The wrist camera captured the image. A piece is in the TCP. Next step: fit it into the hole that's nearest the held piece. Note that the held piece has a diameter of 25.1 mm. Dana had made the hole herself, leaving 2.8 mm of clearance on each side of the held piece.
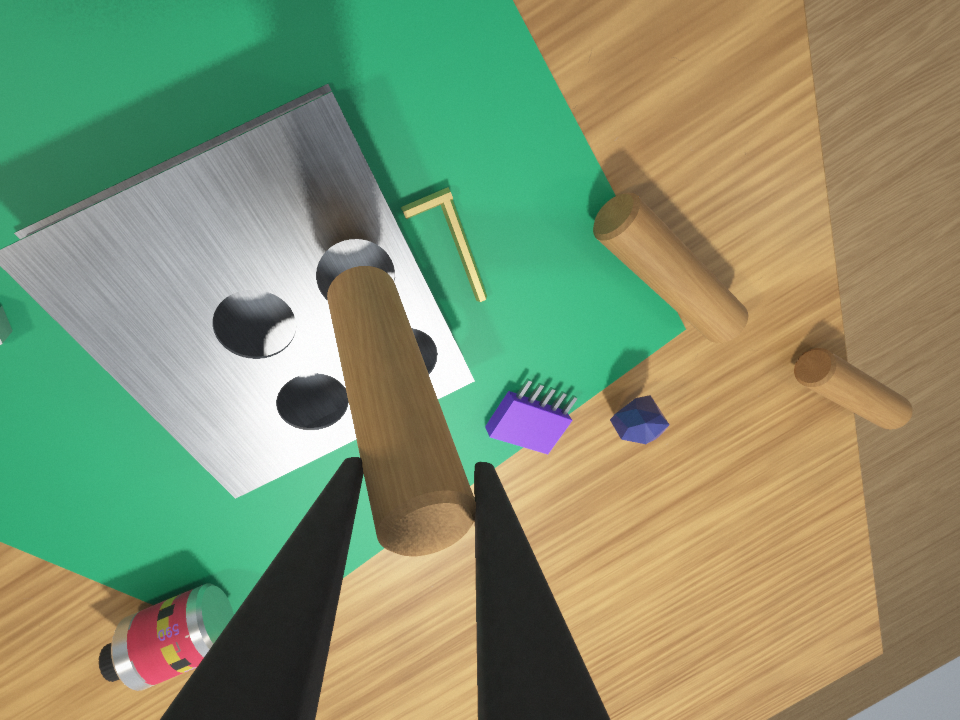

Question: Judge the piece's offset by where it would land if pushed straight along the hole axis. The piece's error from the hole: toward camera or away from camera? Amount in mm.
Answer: Toward camera, 1.7 mm.
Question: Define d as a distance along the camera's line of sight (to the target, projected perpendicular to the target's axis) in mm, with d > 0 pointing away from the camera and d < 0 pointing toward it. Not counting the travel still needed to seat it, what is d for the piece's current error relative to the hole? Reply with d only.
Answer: -1.7
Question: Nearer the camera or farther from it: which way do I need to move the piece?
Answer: Farther from it.
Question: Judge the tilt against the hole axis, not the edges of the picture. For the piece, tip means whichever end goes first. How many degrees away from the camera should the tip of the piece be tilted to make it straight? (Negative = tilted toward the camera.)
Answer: 9°
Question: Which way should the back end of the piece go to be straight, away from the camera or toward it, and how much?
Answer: Toward the camera, 9 degrees.
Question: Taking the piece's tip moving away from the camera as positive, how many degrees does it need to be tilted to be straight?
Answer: 9°
